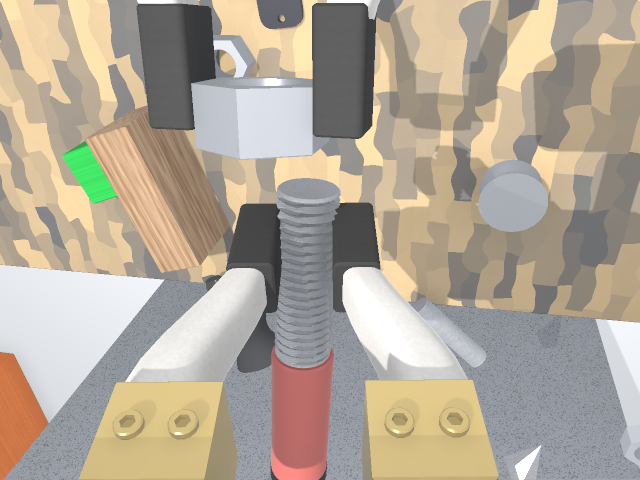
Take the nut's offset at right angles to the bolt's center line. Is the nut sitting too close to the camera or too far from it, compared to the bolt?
Too close
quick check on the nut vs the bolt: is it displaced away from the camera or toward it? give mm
toward the camera, 5.1 mm
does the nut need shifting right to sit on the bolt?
yes
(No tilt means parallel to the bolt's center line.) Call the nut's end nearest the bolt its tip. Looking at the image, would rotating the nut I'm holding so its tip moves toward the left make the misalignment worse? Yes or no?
No
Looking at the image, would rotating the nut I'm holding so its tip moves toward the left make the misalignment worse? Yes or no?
No
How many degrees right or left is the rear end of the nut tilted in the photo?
2° left.
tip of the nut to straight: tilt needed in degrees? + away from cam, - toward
+4°
